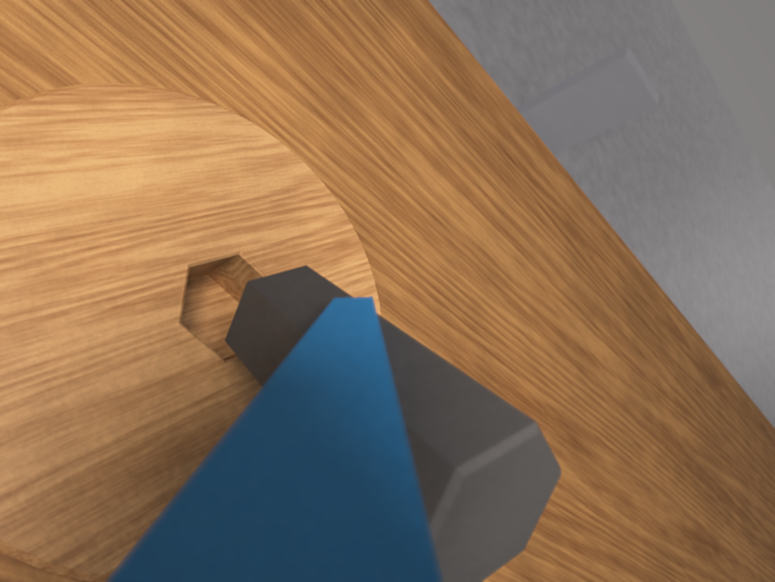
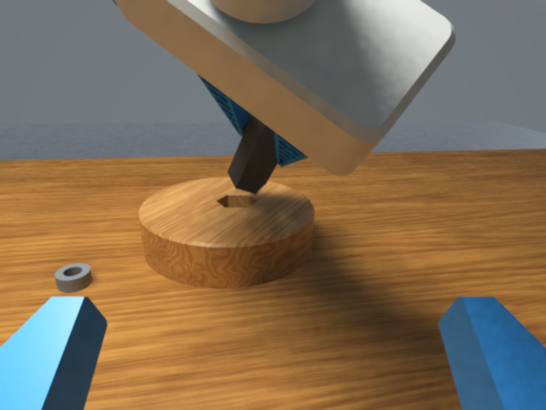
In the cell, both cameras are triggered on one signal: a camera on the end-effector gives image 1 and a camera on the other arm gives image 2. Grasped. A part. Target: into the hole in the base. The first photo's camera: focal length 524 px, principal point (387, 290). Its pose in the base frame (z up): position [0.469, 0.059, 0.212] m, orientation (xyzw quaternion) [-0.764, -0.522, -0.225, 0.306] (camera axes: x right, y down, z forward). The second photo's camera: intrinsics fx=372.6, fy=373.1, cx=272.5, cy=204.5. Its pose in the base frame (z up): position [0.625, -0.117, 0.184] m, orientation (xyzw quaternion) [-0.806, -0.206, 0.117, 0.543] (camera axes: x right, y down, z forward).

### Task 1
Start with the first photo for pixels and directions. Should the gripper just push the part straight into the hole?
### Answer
Not yet. Swing the part's tail end 29° toward the top of the picture and 18° further from the camera, pivoting on its tip. Move the part 9.7 mm toward the top of the picture. Then slide it straight in.
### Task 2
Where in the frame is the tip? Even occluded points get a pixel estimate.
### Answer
(282, 319)
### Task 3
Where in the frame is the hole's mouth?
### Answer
(234, 305)
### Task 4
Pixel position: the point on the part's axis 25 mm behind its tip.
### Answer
(323, 357)
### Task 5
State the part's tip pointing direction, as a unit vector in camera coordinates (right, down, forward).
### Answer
[-0.57, -0.34, 0.75]
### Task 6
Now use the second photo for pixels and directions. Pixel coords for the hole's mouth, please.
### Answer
(236, 200)
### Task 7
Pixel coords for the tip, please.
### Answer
(246, 178)
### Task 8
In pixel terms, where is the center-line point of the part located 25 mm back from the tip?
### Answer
(256, 159)
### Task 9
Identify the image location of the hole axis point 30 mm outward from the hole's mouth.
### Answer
(236, 167)
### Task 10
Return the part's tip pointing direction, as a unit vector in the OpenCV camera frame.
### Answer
[-0.37, 0.58, 0.73]
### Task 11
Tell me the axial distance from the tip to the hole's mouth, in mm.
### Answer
21.8
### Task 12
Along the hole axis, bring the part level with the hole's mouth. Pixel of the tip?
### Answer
(246, 202)
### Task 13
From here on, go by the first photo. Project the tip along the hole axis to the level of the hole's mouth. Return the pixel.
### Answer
(246, 332)
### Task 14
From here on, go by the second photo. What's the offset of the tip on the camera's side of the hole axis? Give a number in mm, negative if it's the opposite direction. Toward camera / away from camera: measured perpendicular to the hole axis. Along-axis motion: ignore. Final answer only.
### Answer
4.5
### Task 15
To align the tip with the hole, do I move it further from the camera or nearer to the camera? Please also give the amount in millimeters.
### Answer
4.5 mm further
